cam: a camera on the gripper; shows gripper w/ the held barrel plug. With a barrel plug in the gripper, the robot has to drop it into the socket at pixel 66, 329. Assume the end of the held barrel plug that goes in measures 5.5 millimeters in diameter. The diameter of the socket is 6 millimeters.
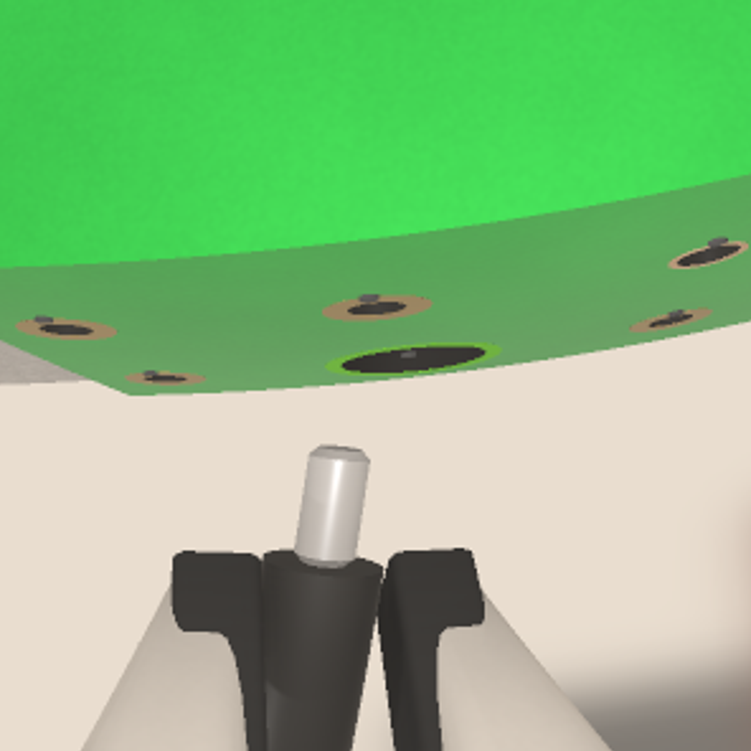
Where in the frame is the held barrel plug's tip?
(340, 448)
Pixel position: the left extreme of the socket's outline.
(39, 328)
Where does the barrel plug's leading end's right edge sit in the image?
(361, 450)
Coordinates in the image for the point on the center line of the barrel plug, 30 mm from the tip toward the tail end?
(291, 746)
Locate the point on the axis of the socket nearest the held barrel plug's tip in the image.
(60, 463)
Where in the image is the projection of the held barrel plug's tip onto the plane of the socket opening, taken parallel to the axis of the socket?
(333, 290)
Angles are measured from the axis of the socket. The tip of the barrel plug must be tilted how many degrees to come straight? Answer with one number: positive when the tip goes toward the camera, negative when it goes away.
-13°
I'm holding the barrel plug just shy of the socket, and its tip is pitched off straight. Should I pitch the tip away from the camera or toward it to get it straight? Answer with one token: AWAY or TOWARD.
AWAY
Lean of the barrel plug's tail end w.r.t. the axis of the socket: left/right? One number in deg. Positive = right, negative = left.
-8
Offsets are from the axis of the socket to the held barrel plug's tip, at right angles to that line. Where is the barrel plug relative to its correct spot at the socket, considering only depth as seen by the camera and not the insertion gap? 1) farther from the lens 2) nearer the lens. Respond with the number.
2
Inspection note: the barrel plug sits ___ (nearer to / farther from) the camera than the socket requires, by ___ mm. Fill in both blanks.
Nearer to, 18.7 mm
